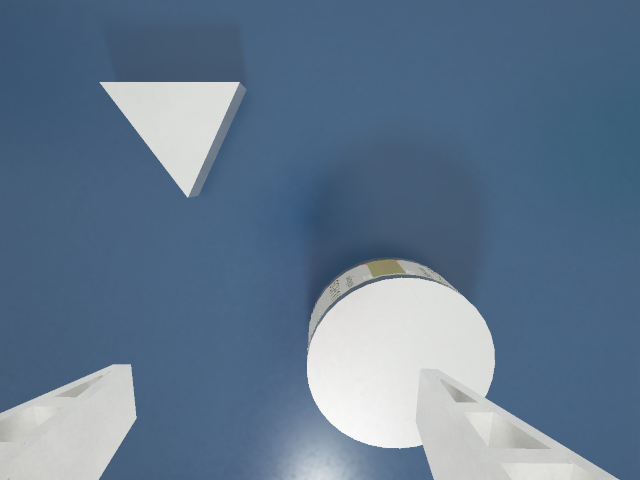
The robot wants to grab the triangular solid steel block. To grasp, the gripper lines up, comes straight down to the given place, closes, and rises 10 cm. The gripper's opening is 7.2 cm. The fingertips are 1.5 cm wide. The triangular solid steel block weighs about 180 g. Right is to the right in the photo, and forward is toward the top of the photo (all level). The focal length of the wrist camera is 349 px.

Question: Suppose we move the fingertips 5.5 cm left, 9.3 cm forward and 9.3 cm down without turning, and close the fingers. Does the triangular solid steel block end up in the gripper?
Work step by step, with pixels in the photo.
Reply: Open fingertips: (97, 84) and (253, 87)
Their height above the table: 0.6 cm
Way in: clear.
The fingers overlap it by 0.9 cm from their tips.
Width at the pads: 6.0 cm
Once gripped, the pads press on it head-on.
Weight: about 180 g
Center of mass: (182, 124), 1.5 cm horizontally from the middle of where it's gripped
The pads can hold that.
Answer: Yes.

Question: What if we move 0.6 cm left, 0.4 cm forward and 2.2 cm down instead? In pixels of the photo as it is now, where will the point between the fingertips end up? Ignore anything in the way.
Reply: (264, 339)

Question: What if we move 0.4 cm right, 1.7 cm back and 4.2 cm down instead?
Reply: (300, 362)

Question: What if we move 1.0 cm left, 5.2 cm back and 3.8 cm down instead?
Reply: (265, 451)

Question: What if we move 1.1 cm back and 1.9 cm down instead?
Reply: (284, 387)
